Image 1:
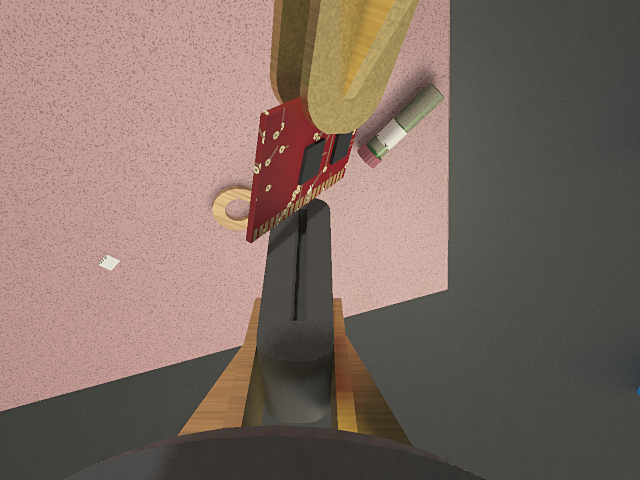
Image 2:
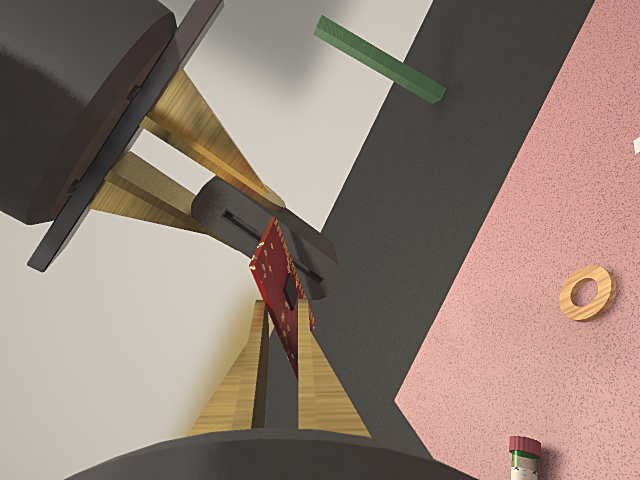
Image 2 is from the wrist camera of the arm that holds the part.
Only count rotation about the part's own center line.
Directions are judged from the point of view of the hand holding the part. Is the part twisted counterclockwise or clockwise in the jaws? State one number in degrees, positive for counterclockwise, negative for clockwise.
18

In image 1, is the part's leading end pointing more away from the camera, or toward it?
away
